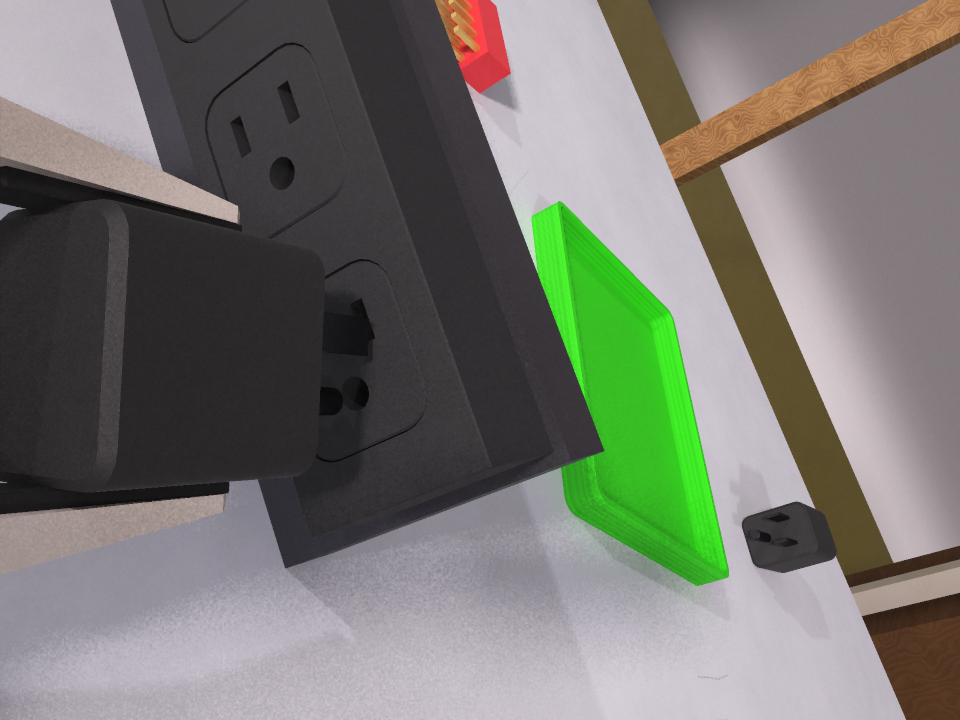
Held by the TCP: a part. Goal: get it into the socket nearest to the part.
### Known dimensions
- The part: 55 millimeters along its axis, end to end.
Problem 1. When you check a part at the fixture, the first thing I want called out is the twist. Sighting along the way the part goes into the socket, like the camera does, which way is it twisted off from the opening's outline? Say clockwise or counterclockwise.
clockwise
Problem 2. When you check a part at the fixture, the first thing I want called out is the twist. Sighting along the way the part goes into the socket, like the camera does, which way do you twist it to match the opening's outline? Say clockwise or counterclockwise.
counterclockwise
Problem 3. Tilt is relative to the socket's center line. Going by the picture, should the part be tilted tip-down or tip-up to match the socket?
tip-up
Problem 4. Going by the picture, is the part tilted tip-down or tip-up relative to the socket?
tip-down
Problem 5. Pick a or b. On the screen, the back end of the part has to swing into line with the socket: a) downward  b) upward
a
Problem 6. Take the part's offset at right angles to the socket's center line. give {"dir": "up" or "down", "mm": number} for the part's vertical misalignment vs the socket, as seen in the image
{"dir": "down", "mm": 1}
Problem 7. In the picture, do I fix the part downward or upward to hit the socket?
Fix it upward in the picture.
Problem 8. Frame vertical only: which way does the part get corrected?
Toward the top
